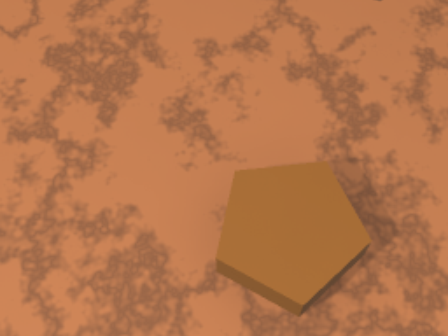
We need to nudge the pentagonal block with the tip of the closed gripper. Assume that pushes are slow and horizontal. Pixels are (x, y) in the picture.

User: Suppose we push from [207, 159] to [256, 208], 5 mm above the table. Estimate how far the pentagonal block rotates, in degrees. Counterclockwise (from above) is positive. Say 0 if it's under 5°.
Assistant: 0
